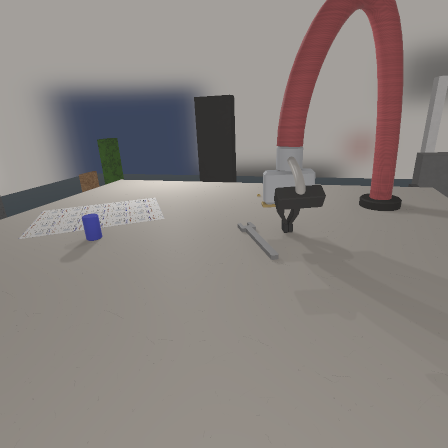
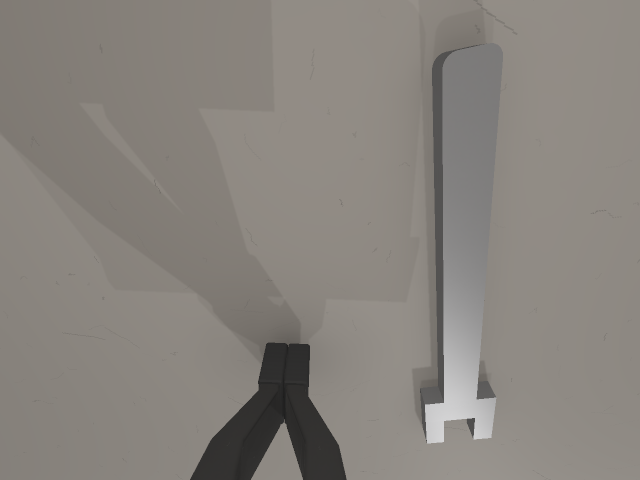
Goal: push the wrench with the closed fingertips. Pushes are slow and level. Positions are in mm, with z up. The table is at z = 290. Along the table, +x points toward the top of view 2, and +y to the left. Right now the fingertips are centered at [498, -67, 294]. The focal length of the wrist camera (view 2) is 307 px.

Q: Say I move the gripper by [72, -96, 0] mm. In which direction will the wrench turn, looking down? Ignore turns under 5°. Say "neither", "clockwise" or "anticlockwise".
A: clockwise

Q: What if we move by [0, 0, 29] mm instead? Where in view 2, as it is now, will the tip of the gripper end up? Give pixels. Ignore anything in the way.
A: [279, 438]

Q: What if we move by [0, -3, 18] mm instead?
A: [290, 406]
